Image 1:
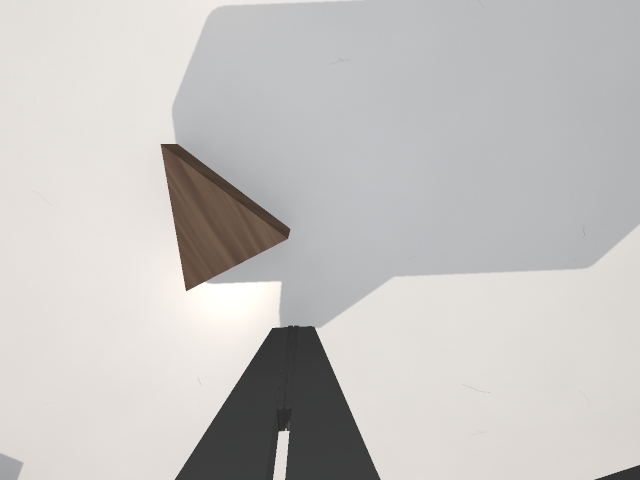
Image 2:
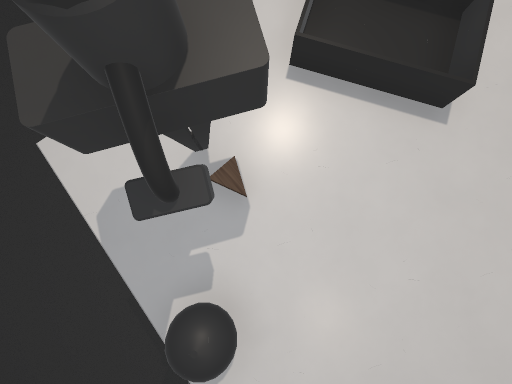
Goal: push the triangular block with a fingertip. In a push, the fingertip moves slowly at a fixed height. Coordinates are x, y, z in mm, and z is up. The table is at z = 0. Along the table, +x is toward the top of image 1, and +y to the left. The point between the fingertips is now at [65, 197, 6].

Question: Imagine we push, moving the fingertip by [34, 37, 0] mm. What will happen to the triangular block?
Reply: It slides, and turns clockwise by about 40° (seen from above).

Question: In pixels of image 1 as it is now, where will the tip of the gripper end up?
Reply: [179, 241]
